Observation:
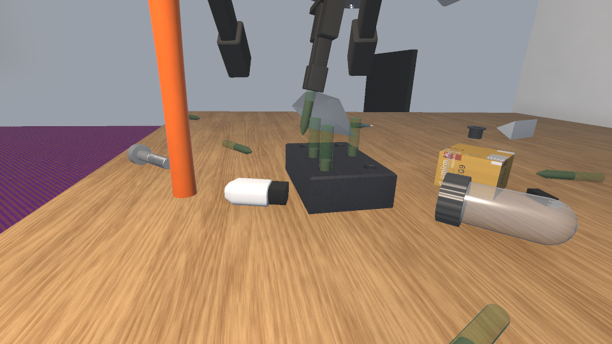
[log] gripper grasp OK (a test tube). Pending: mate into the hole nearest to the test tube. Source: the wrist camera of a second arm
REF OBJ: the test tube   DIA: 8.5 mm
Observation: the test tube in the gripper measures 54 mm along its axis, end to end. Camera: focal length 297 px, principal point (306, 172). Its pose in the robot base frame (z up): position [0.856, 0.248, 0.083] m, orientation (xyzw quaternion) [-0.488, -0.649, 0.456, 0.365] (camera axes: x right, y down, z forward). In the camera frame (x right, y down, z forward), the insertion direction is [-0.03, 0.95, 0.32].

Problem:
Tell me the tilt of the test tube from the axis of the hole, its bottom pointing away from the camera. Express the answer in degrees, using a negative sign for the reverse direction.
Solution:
-4
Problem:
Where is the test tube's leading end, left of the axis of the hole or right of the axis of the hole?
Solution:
left
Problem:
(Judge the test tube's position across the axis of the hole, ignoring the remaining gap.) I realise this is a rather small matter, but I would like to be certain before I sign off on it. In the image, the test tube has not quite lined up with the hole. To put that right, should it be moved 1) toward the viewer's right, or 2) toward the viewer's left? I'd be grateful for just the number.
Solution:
1
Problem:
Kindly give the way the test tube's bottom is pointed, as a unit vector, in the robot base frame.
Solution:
[0.11, -0.15, -0.98]
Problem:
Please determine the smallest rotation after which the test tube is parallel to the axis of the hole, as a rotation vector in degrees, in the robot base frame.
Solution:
[9, 6, 0]
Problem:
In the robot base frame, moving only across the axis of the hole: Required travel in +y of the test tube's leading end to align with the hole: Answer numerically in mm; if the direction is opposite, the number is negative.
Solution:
3.0
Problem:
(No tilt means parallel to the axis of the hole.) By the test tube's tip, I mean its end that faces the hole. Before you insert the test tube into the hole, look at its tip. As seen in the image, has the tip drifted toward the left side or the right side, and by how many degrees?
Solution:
The left side, 10 degrees
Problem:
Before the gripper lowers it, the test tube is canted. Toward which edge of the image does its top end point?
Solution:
Right
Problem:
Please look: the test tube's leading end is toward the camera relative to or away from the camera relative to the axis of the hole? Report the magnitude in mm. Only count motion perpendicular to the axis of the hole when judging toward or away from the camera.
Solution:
Unclear from this view: probably between 9.0 mm toward and 7.0 mm away. A closer look or another angle would help.
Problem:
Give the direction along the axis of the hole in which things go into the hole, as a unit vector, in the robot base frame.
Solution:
[0.00, 0.00, -1.00]
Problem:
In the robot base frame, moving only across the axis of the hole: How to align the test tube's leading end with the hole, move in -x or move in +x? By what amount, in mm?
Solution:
Hard to tell from this view: probably between 6.0 mm -x and 5.0 mm +x. I'd look again from closer, or from another side.
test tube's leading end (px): (302, 135)
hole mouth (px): (304, 146)
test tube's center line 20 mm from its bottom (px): (307, 112)
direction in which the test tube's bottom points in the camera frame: [-0.20, 0.95, 0.25]
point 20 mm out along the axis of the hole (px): (305, 123)
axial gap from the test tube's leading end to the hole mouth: 9.4 mm
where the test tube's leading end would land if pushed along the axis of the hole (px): (302, 145)
